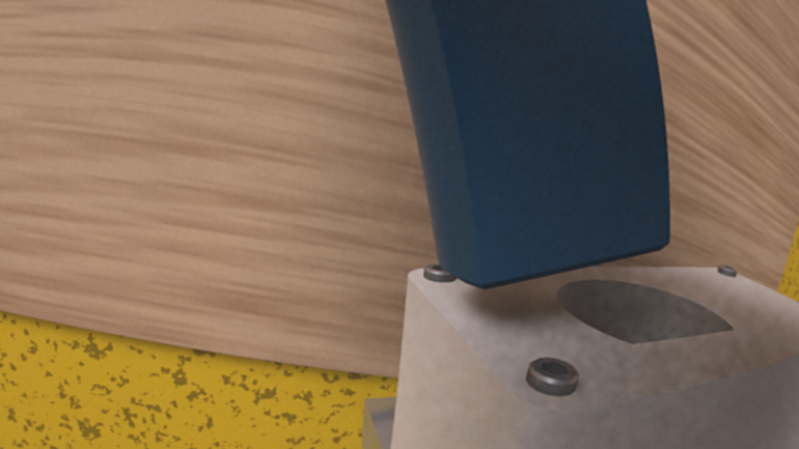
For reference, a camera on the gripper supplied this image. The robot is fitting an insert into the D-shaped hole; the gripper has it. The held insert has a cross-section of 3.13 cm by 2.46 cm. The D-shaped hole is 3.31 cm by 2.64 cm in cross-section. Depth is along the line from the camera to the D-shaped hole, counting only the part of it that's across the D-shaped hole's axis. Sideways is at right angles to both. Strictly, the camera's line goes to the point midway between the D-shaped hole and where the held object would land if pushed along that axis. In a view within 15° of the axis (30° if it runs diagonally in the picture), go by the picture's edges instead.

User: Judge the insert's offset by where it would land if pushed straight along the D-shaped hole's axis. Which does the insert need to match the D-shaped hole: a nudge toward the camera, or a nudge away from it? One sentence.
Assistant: It needs a nudge away from the camera.
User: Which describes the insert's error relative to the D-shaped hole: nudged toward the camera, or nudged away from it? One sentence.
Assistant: It's nudged toward the camera.
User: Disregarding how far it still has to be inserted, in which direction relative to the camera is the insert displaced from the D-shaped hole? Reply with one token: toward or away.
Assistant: toward
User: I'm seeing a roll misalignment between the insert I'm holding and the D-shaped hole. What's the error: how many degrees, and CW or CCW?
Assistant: 9° CW
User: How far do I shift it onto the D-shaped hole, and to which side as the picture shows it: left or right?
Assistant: 16 mm to the right
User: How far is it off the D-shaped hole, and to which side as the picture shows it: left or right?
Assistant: 16 mm to the left
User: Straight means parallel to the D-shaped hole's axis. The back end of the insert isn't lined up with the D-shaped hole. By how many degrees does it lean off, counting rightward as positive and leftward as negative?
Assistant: -10°
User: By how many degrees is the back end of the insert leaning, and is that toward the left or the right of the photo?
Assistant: 10°, toward the left.
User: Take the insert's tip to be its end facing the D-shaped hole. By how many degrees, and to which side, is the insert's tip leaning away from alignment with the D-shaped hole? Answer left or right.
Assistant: 10 degrees, right
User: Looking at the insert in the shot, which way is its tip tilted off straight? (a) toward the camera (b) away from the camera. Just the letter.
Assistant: b
